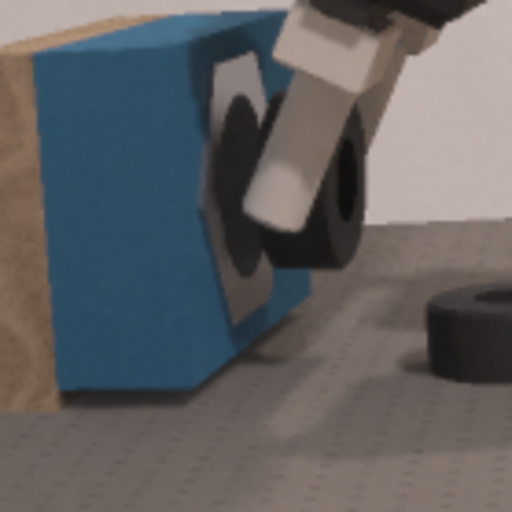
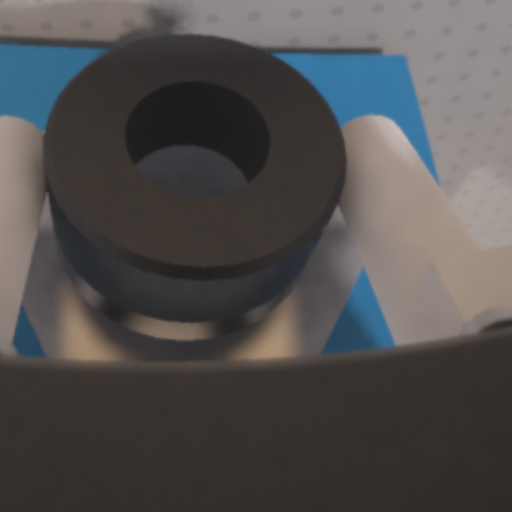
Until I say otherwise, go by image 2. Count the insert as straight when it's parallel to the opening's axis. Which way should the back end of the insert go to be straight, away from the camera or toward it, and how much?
Toward the camera, 3 degrees.
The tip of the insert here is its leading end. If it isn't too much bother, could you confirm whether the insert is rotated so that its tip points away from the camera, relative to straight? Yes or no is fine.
No
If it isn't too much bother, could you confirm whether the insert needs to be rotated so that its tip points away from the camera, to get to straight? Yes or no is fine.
Yes
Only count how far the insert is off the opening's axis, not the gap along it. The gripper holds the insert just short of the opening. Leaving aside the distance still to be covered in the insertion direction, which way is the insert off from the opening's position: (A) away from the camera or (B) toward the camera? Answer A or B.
B
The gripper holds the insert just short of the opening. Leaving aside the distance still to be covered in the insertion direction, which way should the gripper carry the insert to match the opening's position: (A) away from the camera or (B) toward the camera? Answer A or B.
A
